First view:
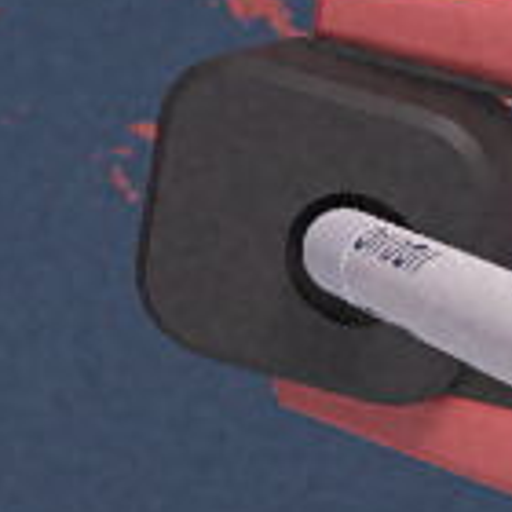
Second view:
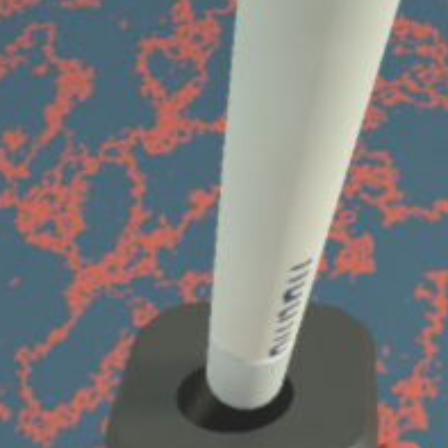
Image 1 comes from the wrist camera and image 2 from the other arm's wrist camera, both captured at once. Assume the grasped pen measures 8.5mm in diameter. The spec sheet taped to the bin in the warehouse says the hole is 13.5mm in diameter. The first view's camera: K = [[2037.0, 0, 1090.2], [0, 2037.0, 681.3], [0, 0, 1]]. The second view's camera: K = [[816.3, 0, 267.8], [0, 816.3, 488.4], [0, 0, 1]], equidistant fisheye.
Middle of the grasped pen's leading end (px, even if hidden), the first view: (343, 251)
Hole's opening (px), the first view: (354, 260)
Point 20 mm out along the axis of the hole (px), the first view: (302, 299)
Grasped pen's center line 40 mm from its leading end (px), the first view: (488, 317)
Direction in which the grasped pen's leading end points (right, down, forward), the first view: [-0.58, -0.30, 0.76]
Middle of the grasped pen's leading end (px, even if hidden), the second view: (244, 376)
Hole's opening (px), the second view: (234, 393)
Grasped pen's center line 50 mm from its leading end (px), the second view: (305, 57)
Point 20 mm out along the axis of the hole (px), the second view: (224, 238)
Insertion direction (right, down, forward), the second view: [0.03, 0.69, 0.72]
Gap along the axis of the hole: 2.0 mm
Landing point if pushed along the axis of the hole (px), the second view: (245, 389)
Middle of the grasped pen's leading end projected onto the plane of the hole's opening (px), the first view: (348, 248)
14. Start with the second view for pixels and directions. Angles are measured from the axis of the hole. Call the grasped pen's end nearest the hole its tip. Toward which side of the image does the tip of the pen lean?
Left
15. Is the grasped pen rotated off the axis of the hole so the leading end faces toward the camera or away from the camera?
Away
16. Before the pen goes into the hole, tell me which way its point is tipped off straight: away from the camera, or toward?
Away
